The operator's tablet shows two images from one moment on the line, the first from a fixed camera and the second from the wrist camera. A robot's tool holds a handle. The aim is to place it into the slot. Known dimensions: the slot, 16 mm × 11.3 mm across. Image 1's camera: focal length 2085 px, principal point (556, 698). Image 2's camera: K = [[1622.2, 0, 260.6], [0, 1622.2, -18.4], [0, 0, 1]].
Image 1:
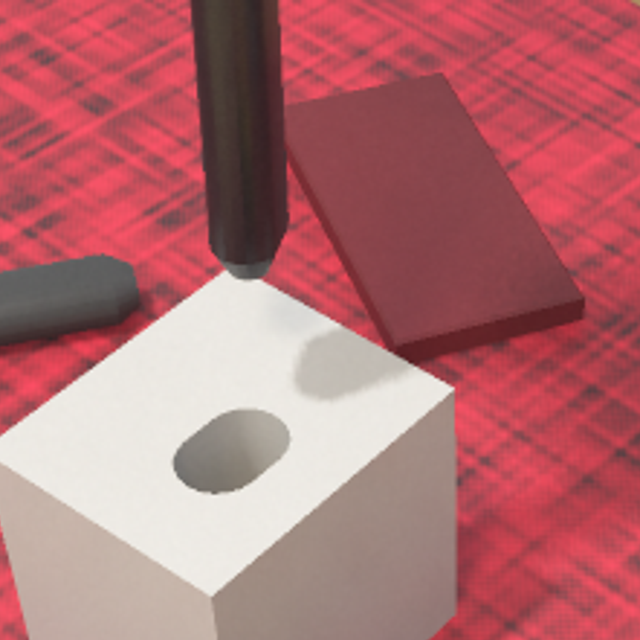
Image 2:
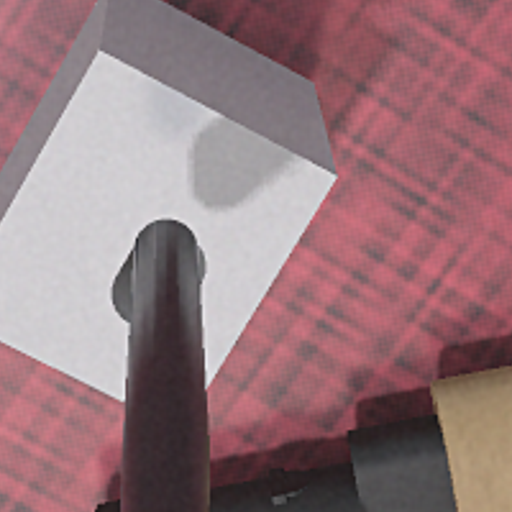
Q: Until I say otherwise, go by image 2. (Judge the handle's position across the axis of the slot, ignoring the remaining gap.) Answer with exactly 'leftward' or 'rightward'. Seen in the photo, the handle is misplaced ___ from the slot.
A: rightward
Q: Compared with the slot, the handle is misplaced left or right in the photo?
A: Right
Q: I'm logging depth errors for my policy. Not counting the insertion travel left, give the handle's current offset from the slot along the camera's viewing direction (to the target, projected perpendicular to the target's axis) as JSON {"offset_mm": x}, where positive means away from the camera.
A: {"offset_mm": -12.4}
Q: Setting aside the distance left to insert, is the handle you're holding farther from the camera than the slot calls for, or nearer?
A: Nearer
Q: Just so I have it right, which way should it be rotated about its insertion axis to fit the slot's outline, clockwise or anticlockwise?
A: Clockwise
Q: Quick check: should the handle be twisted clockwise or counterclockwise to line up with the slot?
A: clockwise
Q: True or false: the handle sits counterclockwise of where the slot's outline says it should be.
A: True.
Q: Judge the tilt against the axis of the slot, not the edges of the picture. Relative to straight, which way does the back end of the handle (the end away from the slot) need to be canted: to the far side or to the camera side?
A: Far side
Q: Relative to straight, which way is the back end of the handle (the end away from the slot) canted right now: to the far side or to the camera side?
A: Camera side
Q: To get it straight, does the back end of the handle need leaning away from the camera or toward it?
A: Away from the camera
